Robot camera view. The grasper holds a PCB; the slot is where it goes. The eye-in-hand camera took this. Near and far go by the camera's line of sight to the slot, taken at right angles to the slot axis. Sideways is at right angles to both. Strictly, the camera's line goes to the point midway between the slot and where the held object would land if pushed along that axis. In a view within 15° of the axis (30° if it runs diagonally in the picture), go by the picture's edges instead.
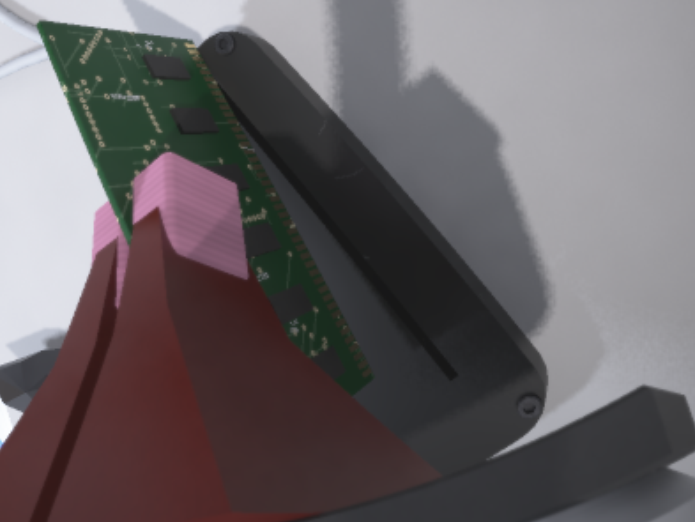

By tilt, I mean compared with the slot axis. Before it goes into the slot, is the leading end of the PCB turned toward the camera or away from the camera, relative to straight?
toward
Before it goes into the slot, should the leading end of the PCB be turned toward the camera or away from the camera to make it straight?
away
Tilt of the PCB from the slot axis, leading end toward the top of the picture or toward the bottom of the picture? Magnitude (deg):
Down, 3°
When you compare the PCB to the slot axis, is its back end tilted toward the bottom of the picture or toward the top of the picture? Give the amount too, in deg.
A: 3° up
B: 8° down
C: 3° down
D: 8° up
A
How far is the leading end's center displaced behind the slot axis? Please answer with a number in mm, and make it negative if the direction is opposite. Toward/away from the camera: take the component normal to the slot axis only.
7.9
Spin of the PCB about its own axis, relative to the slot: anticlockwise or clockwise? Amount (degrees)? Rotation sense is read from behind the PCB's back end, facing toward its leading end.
Clockwise, 9°
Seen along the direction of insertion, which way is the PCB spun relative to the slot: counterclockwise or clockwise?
It's spun clockwise.
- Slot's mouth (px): (327, 221)
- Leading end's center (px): (277, 199)
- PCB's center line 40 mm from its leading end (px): (145, 224)
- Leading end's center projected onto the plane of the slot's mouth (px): (284, 197)
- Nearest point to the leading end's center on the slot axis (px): (321, 223)
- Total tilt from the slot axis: 7°
